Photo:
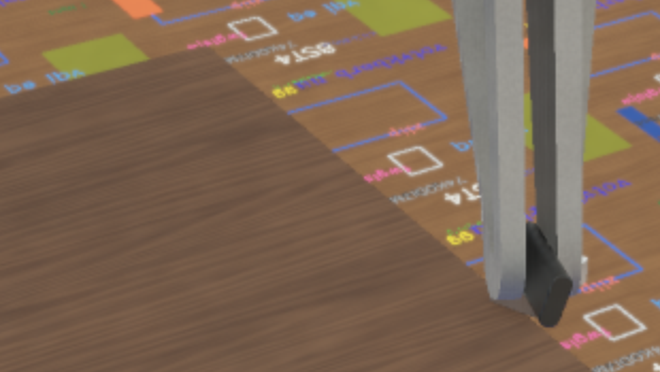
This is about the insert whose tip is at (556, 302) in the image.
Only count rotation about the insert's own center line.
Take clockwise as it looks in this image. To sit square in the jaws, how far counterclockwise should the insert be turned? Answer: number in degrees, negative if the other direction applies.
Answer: 18.4

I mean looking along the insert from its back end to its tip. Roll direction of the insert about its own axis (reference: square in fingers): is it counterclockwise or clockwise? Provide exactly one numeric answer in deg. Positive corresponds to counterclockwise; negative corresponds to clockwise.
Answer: 18.4

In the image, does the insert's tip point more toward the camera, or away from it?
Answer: Toward

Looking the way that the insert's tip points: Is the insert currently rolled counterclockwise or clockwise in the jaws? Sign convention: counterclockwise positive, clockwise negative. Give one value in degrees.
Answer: 18.4

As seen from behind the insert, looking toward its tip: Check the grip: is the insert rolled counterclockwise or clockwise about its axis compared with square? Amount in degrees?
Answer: Counterclockwise, 18.4 degrees
